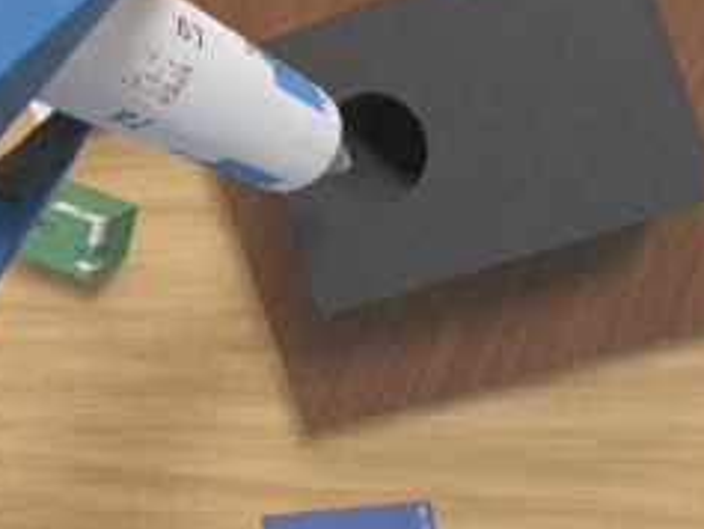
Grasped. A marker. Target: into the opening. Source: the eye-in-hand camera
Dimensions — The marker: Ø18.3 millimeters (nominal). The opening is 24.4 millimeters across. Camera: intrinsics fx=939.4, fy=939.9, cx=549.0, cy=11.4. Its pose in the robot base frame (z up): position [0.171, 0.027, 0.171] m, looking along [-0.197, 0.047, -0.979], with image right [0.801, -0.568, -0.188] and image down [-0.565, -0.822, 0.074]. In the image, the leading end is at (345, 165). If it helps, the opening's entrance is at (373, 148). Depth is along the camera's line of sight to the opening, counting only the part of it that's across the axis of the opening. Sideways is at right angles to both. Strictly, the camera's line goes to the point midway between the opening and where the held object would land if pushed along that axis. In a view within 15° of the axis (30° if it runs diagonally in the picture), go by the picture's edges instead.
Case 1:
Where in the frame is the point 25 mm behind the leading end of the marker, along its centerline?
(283, 133)
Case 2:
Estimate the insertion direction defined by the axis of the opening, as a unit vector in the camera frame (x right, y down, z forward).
[0.19, -0.07, 0.98]
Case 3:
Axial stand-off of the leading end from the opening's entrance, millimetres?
23.8 mm
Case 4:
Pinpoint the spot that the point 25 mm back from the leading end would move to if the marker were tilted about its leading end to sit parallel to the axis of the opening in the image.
(283, 201)
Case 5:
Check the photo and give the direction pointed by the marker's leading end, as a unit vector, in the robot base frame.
[-0.22, -0.36, -0.91]
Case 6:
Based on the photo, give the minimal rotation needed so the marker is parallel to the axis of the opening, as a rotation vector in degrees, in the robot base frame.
[21, -13, 0]
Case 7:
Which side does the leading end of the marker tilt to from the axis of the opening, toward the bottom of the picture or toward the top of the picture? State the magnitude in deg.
22 degrees down
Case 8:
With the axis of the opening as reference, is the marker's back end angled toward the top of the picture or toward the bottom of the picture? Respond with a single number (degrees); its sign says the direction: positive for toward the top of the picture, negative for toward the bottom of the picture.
22
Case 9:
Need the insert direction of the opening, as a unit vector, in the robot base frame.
[0.00, 0.00, -1.00]
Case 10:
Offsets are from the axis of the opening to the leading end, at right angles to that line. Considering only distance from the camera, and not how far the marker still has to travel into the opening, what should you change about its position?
Move it farther from the camera
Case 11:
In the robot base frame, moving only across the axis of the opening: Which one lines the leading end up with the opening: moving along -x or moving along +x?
-x
